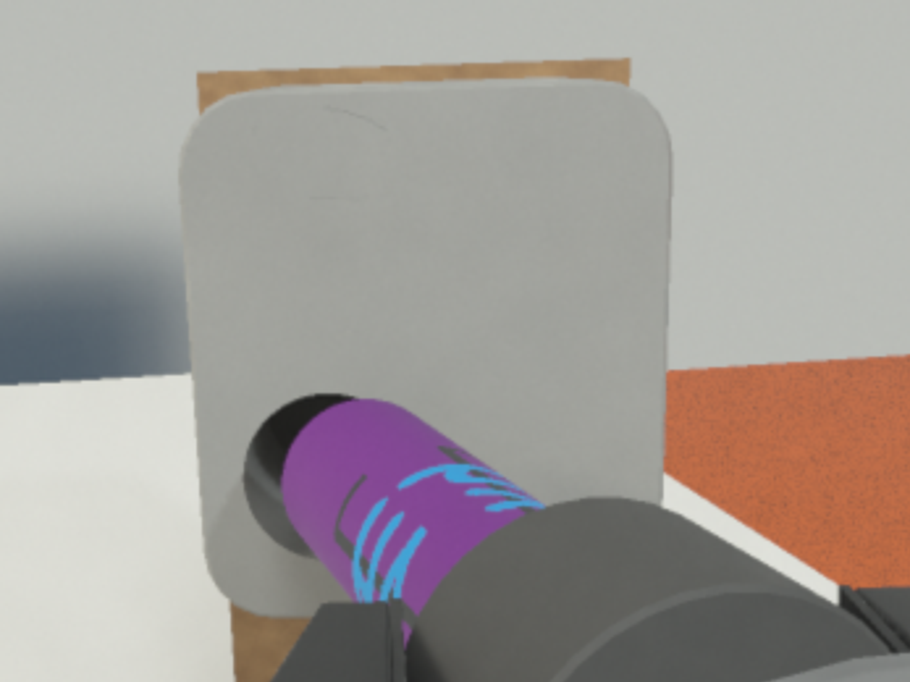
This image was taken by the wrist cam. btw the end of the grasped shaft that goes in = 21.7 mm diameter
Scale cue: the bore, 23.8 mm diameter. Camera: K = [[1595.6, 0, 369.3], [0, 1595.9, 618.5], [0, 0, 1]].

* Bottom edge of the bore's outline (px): (329, 560)
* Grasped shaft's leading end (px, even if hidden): (360, 478)
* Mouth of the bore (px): (329, 478)
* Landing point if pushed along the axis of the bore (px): (360, 459)
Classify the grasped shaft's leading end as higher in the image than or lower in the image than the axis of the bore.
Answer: Higher
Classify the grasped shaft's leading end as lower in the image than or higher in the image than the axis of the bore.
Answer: Higher
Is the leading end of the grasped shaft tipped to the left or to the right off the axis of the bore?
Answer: Left
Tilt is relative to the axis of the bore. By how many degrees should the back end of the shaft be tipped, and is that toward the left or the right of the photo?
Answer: 14°, toward the left.
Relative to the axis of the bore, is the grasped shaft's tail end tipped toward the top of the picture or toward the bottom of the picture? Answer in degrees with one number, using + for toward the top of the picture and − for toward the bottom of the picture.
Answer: 0
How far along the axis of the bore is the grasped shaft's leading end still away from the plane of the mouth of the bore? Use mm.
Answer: Hard to tell when looking along the axis: about 0 to 13 mm. A look from the side would settle it.
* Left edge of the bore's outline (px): (243, 478)
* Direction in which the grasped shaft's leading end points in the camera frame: [-0.25, -0.31, 0.92]
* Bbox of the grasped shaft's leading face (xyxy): [294, 411, 424, 543]
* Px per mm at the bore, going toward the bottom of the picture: 7.1
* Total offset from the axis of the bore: 5 mm
